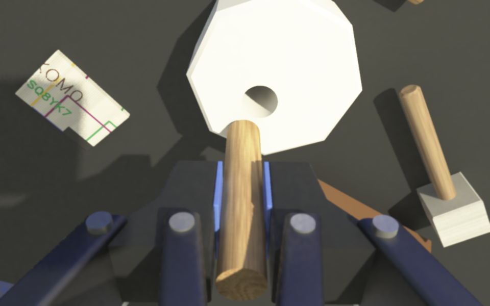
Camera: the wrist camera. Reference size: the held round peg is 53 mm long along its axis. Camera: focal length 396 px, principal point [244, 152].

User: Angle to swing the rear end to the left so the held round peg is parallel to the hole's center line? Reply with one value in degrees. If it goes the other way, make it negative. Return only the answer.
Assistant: 0

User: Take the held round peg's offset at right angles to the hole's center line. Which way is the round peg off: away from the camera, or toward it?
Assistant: away

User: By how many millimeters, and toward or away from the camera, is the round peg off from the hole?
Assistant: 9.4 mm away from the camera.

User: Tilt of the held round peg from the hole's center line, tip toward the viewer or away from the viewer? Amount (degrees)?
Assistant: toward, 1°
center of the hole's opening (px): [259, 102]
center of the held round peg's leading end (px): [243, 133]
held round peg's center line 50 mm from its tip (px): [241, 270]
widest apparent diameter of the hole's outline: 37 px
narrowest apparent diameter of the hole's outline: 33 px
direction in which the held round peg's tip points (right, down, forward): [0.00, -0.58, 0.82]
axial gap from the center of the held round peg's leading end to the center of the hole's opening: 1.9 mm
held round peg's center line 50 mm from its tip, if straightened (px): [241, 266]
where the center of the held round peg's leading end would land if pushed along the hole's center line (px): [243, 130]
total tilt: 1°
